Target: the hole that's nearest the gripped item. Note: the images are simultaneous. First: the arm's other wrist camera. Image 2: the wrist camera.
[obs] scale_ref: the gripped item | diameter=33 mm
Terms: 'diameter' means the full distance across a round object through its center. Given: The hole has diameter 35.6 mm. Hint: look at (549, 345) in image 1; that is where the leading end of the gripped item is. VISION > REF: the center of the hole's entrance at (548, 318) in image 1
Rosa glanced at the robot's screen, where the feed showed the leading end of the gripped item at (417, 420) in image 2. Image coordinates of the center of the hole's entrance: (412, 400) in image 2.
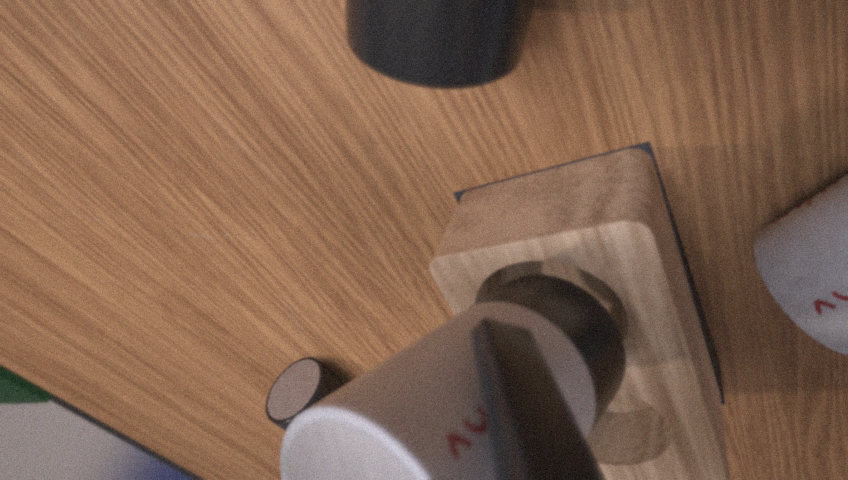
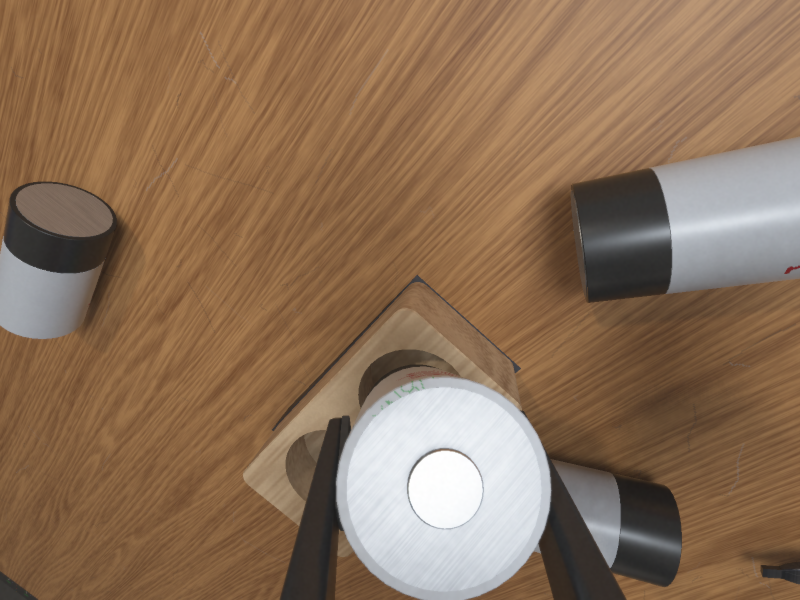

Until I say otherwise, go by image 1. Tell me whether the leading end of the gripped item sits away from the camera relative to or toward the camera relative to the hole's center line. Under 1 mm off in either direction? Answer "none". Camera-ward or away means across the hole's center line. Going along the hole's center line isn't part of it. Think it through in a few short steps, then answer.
Image 1: tip at (549, 345), hole at (548, 318)
Image 2: tip at (417, 420), hole at (412, 400)
Let g be the gap along the axis, d the offset away from image 1's camera, and s the offset to the right in image 1
s ≈ 1.4 mm
In image 1 it looks 5.8 mm out along the axis: 0.72 g + 0.69 d = 5.8
In image 2 it looks 2.8 mm across the axis (right is positive): -0.82 d + 0.57 s = 2.8
Solving: g = 10.4 mm, d = -2.4 mm
Answer: Toward

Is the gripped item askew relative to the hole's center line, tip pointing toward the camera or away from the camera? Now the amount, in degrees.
20° away

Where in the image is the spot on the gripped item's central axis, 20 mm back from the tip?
(506, 386)

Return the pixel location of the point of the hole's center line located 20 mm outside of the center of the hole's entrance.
(534, 386)

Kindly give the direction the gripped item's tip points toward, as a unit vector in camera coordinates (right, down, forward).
[0.59, -0.24, 0.77]

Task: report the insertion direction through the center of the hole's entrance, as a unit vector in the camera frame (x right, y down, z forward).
[0.32, -0.61, 0.72]

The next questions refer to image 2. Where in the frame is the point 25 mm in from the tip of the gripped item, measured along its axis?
(424, 438)

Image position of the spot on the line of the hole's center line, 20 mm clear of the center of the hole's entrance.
(402, 438)

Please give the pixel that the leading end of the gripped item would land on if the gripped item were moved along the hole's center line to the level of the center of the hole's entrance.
(421, 402)

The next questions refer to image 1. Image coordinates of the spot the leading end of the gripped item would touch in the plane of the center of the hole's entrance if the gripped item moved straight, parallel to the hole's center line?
(555, 312)
